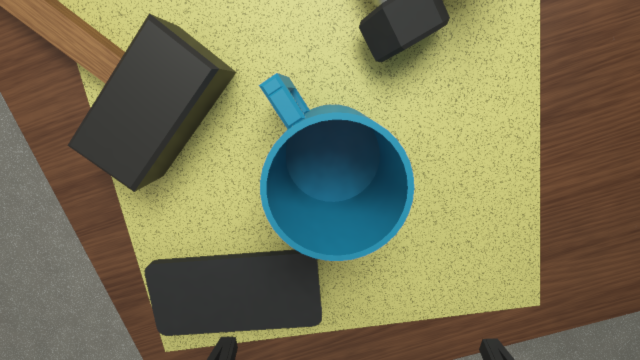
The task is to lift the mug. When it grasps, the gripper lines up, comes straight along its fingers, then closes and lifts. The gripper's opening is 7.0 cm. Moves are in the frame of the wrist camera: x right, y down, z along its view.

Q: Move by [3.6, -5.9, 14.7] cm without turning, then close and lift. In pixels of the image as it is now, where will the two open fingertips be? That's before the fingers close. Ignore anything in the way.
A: [336, 163] and [436, 163]

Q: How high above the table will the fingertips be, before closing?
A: 4.0 cm

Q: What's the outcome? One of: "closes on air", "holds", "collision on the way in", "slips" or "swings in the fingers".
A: holds
